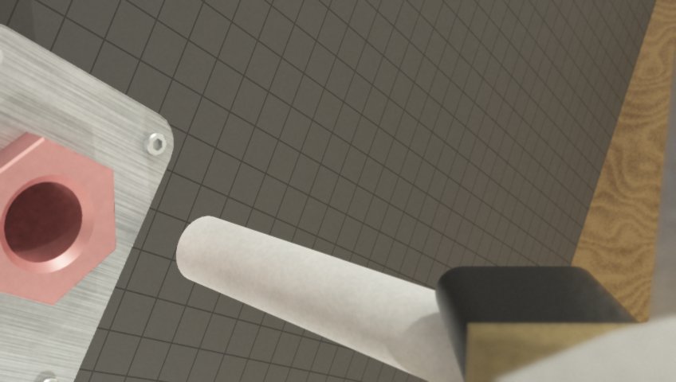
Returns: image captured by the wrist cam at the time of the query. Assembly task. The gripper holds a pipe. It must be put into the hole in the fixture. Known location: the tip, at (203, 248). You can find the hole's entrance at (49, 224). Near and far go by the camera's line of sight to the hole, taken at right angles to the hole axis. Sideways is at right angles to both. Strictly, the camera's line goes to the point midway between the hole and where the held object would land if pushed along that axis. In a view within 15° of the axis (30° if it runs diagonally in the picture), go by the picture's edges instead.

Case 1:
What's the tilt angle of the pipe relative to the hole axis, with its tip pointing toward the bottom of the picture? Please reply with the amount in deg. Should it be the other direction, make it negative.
0.0

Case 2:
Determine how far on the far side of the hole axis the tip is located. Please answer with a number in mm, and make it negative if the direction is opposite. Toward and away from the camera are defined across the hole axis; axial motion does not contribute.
32

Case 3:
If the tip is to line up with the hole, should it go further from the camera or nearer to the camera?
Nearer

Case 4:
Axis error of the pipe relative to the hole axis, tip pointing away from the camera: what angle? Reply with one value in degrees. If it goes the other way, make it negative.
-0.1

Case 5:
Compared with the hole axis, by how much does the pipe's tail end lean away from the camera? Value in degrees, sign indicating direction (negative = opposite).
0.1

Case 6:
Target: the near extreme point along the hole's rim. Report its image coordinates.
(12, 210)

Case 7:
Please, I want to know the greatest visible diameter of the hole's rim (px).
85 px

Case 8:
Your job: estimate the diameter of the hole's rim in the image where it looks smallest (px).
73 px

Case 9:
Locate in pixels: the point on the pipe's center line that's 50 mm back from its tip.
(413, 328)

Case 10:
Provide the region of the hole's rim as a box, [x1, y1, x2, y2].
[8, 183, 86, 264]

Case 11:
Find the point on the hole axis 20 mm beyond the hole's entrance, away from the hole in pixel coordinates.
(120, 255)

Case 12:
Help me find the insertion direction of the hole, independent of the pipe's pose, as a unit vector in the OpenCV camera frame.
[-0.76, -0.20, 0.63]

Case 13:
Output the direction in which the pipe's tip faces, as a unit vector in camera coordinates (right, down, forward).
[-0.76, -0.20, 0.62]

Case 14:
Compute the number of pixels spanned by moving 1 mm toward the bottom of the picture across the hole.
6.3

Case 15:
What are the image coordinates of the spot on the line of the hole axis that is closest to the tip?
(53, 225)

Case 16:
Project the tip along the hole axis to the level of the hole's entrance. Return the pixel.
(199, 247)
